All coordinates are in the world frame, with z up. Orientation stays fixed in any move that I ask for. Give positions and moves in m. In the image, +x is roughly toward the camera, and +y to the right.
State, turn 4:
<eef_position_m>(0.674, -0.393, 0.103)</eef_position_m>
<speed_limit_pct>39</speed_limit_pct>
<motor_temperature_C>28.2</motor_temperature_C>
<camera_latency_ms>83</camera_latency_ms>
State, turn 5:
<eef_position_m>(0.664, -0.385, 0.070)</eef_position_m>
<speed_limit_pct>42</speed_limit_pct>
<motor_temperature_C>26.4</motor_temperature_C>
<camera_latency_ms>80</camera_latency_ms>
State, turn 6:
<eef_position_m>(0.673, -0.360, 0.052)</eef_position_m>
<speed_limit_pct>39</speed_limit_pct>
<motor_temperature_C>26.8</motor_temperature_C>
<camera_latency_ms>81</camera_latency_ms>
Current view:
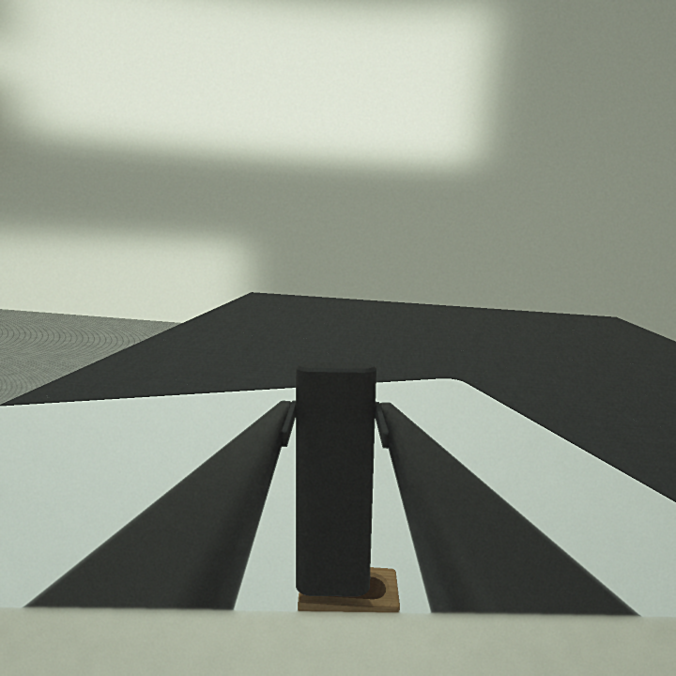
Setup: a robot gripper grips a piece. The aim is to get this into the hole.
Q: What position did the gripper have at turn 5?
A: (0.664, -0.385, 0.070)
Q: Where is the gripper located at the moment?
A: (0.673, -0.360, 0.052)
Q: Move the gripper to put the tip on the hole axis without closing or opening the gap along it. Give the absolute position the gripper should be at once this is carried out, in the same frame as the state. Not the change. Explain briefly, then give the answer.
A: Now at (0.673, -0.360, 0.052)
Move by (-0.008, 0.006, 0.000)
x: 0.673 - 0.008 = 0.665
y: -0.360 + 0.006 = -0.354
z: 0.052 + 0.000 = 0.052
=> (0.665, -0.354, 0.052)
